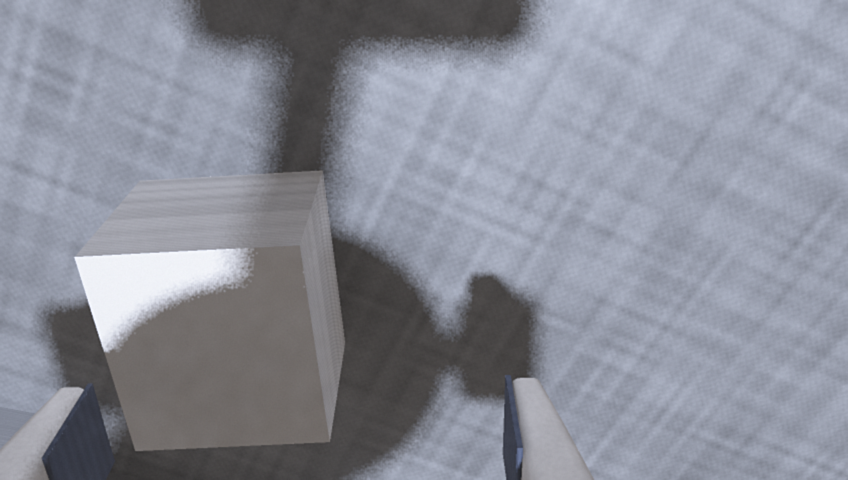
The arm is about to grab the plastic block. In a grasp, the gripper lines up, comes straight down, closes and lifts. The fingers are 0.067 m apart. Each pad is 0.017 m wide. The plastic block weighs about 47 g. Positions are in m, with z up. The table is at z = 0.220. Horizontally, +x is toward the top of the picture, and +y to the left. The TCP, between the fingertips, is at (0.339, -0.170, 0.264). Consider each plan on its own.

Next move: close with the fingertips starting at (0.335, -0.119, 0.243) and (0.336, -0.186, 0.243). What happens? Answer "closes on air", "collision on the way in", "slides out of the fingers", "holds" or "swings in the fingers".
holds

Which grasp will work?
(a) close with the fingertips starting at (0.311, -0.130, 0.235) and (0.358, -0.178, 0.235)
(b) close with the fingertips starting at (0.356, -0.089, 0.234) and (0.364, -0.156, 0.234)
(a)

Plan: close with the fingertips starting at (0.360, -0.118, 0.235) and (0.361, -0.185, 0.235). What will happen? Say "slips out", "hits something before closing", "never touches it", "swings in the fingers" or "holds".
holds

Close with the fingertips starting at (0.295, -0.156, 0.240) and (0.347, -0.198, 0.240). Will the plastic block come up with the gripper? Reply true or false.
false

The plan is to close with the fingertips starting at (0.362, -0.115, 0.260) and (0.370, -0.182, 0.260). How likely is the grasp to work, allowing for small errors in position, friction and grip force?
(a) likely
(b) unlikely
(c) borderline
b

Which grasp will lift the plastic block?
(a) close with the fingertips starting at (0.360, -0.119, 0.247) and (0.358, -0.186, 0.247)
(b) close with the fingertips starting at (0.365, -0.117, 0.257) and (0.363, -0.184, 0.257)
(a)

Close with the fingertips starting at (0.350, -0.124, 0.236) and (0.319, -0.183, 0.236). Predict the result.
It's held firmly, and lifts cleanly.

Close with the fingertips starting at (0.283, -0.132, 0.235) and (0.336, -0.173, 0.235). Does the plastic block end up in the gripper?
No.

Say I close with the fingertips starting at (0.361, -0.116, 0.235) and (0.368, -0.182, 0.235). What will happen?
It's held firmly, and lifts cleanly.
